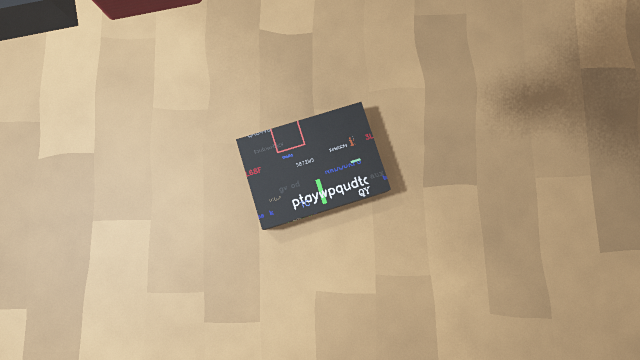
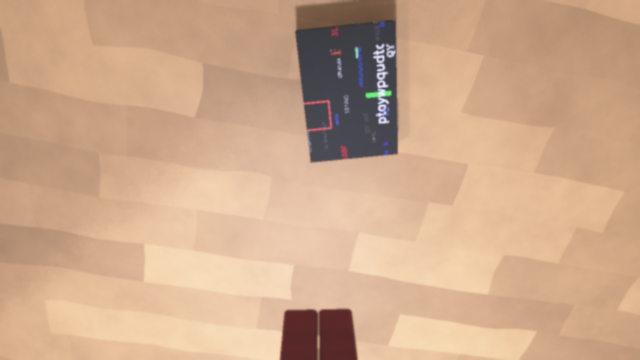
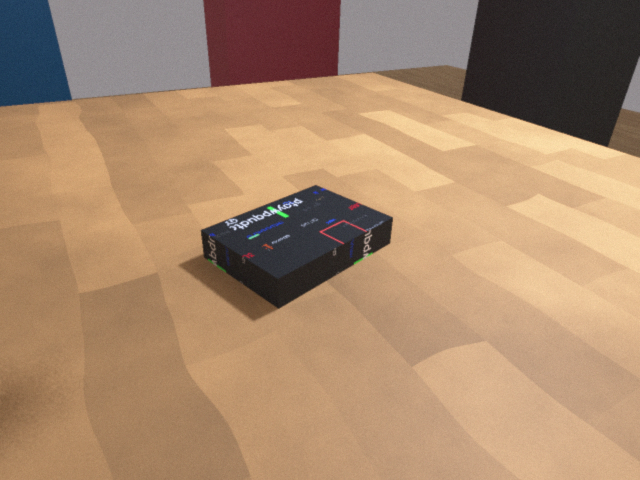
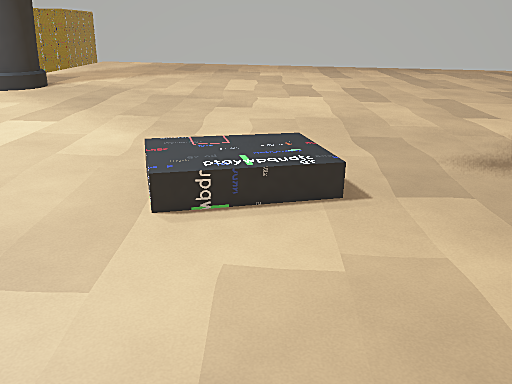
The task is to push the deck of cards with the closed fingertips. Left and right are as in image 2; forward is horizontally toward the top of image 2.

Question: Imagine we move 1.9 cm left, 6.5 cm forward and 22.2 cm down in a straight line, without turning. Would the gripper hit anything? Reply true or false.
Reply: true
